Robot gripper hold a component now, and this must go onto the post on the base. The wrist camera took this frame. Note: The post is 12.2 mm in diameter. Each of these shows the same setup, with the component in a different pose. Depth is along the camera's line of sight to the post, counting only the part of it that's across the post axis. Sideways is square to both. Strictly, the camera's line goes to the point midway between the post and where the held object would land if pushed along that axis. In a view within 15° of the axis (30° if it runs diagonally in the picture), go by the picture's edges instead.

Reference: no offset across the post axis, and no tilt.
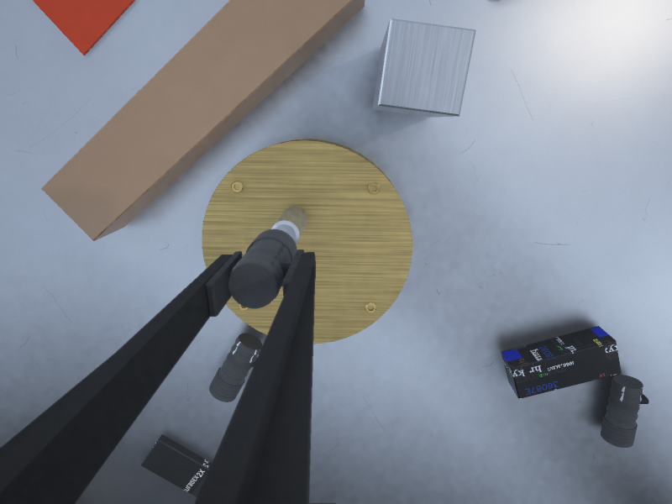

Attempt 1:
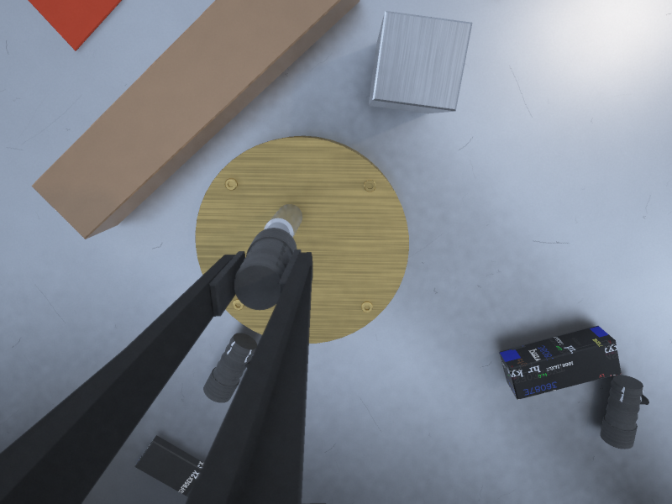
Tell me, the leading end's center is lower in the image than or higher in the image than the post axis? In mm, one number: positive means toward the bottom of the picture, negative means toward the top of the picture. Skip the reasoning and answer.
1.1

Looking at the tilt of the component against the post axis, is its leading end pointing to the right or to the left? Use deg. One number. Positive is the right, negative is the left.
-3

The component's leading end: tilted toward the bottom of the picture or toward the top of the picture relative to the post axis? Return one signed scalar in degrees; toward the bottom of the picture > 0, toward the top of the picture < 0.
-2

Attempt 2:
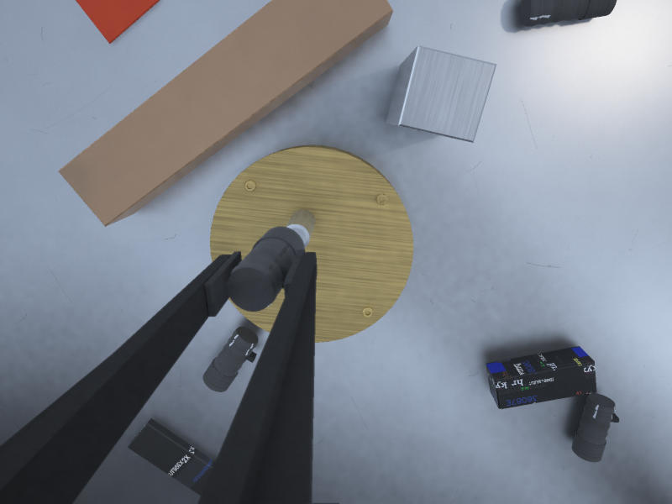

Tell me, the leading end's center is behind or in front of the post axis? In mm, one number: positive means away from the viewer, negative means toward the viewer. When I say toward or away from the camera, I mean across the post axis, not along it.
-3.7

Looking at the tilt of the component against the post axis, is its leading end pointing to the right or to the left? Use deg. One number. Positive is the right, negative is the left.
4

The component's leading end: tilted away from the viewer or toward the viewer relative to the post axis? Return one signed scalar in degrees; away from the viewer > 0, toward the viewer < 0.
-6

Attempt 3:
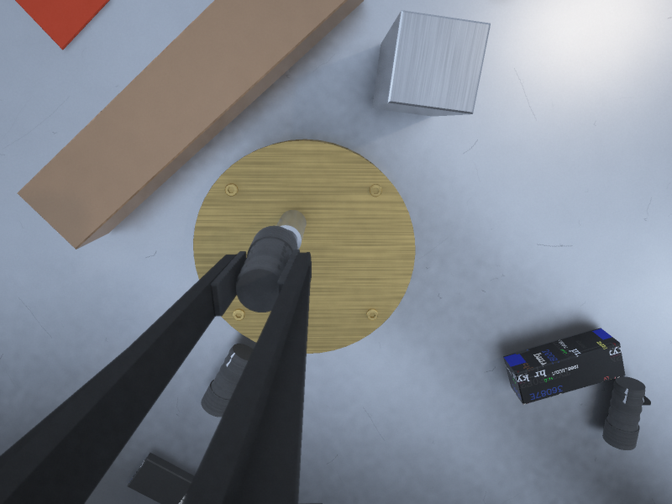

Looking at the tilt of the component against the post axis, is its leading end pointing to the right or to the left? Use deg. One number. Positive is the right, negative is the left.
-2

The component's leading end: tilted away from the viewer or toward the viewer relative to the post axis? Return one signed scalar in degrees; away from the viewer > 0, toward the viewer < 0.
-4

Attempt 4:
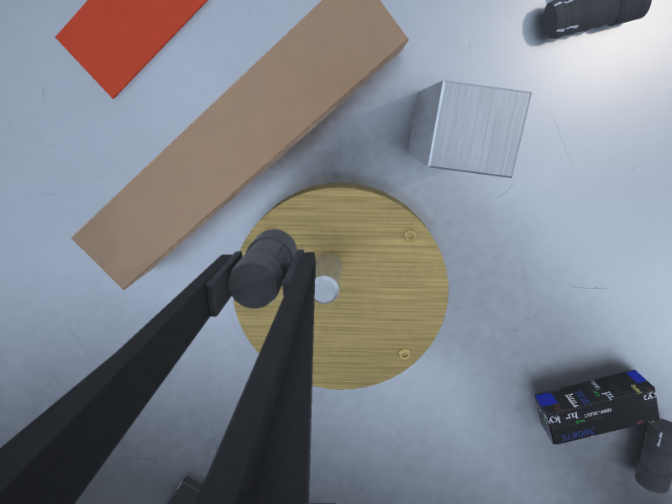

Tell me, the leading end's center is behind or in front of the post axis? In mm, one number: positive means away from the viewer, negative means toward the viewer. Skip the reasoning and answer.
-13.0

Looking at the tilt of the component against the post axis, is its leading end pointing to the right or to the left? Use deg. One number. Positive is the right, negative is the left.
0

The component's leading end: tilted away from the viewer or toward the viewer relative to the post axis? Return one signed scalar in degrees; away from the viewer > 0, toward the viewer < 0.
0

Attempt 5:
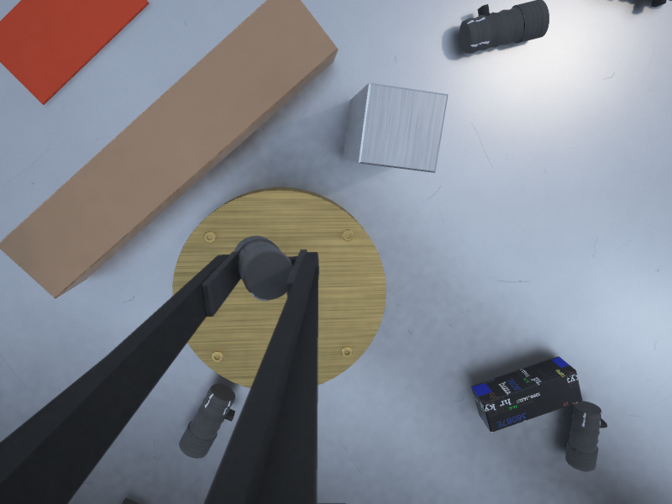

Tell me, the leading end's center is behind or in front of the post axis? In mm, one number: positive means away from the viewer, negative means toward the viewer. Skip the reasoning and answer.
-16.0

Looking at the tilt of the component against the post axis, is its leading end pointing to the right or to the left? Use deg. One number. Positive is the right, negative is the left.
-10

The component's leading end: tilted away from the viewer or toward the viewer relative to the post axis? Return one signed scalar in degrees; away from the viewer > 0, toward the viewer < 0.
9

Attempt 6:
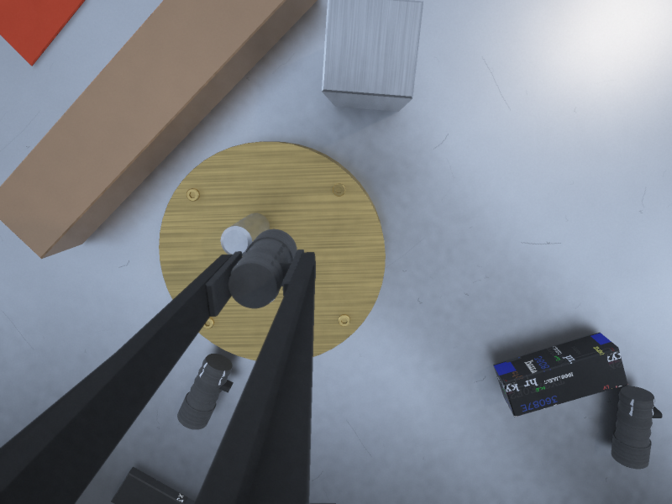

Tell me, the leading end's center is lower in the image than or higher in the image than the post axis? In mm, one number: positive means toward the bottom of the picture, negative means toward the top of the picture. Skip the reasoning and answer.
1.8

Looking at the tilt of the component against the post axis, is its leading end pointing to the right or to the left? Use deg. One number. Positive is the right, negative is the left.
-1

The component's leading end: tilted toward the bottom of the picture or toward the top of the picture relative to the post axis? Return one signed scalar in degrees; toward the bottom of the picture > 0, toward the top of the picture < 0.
-3

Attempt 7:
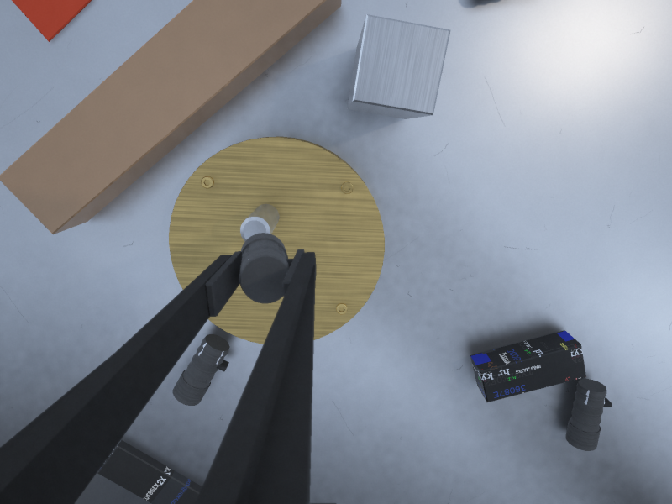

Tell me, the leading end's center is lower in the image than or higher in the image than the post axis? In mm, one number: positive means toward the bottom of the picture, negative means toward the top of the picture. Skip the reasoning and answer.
4.3

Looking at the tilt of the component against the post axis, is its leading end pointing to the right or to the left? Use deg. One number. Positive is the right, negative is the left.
-10

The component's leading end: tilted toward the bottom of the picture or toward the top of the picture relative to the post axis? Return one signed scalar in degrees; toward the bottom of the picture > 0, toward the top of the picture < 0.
4
